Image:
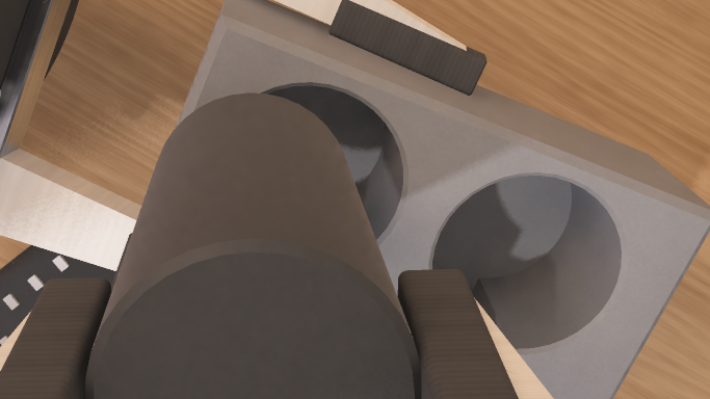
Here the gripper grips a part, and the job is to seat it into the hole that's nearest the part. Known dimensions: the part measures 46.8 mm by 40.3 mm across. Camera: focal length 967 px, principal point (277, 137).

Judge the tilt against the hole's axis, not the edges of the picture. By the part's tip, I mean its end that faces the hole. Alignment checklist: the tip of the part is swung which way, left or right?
left
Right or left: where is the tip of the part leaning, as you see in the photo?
left
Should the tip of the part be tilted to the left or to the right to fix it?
The tip should be tilted to the right.
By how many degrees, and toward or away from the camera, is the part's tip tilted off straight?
3 degrees, away from the camera.
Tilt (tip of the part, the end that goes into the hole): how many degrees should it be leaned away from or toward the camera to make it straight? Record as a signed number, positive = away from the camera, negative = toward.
-3°
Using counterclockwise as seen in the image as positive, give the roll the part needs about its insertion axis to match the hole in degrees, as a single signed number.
36
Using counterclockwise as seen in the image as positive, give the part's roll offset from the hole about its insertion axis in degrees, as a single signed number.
-36
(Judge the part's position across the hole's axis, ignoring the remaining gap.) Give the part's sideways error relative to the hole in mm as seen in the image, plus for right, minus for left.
-11 mm
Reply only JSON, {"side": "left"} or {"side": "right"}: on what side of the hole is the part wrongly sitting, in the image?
{"side": "left"}
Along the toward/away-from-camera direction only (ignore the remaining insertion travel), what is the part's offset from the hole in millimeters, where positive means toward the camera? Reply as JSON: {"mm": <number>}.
{"mm": 2}
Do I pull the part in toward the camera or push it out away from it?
Push it out away from the camera, 2 mm.
